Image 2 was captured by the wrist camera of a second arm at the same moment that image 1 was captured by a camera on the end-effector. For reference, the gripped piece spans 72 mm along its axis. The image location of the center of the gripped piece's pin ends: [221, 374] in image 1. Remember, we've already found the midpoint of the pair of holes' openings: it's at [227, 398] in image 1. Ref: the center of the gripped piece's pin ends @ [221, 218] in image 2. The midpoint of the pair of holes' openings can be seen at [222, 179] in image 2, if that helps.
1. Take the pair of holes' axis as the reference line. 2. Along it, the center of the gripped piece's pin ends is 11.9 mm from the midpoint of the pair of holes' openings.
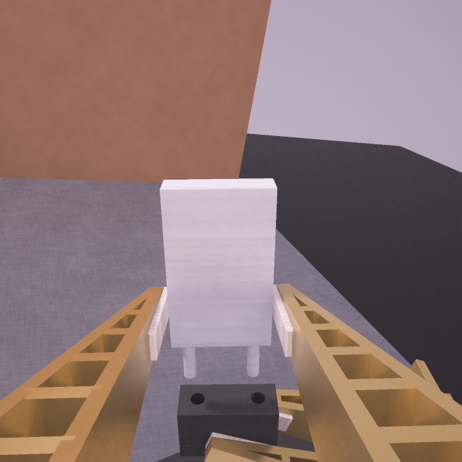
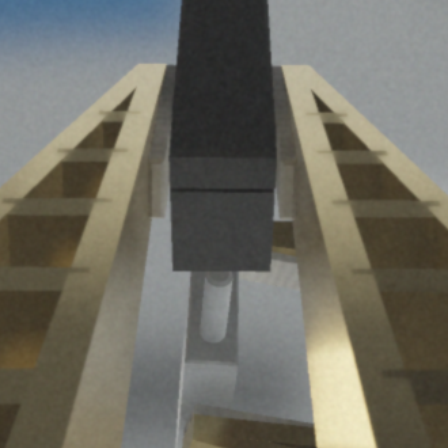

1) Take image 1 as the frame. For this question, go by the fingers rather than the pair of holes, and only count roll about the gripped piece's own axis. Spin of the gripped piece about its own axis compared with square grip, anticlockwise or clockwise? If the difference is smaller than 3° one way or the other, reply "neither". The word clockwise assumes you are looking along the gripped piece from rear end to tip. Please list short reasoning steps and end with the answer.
Across its tip, its midline runs from [184, 375] to [258, 373]
Square in the fingers, that would run from [184, 375] to [258, 373]
So it's rolled about 0°
Final answer: neither
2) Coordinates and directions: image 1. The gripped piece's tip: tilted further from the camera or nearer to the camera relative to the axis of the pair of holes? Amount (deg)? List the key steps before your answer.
If it were straight, the gripped piece would be seen about 44° from end-on
It's seen about 48° from end-on
Its rear end leans 48 - 44 = 4° further from the camera, so its tip points nearer to the camera
Final answer: 4° nearer
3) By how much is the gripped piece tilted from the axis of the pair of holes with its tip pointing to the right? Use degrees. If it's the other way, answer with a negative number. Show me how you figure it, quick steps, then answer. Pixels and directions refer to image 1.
Tip at [221, 374]
50 mm back along its center line: [219, 250]
If it were straight, that would be at [219, 256]
The difference has a component of 0.1 px to the left
At about 3.2 px/mm, that's 0.1 / 3.2 = 0.0 mm
Its rear end leans asin(0.0 / 50) = 0° that way
Final answer: 0
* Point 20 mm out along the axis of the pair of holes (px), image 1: [227, 358]
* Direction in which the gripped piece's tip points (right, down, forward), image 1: [0.00, 0.92, 0.40]
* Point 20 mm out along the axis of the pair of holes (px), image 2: [221, 260]
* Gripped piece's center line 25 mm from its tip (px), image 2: [211, 310]
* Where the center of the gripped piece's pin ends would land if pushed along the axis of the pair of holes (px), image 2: [222, 169]
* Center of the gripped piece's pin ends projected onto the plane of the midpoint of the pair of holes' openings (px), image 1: [222, 398]
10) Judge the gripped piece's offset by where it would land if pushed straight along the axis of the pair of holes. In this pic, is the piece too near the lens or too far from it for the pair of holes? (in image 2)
Too far
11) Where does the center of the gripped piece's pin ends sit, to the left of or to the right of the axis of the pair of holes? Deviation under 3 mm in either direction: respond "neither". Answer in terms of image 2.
neither
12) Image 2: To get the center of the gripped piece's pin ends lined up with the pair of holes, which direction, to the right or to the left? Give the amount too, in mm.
0.1 mm right
